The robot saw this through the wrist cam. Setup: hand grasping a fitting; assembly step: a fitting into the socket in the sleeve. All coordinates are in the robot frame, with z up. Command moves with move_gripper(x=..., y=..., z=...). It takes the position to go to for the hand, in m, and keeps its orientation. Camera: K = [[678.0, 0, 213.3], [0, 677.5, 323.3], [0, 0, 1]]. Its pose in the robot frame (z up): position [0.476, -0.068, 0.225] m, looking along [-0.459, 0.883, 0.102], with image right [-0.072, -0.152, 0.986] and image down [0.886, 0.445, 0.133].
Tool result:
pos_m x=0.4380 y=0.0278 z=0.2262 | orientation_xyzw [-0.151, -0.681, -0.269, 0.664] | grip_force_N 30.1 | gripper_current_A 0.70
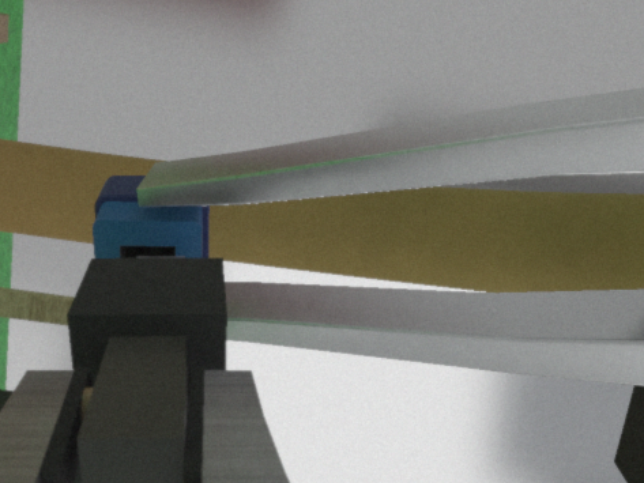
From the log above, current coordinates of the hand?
x=0.4380 y=0.0278 z=0.2262
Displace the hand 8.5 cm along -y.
move_gripper(x=0.4380, y=-0.0572, z=0.2262)
